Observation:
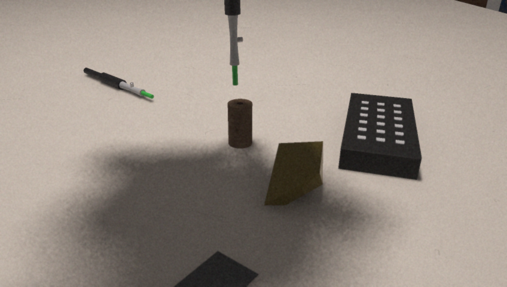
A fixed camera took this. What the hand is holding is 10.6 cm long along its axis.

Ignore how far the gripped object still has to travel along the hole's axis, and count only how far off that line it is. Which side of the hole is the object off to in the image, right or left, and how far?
Left, 2.8 mm
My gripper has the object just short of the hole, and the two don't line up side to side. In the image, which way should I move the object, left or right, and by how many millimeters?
Right, 2.8 mm
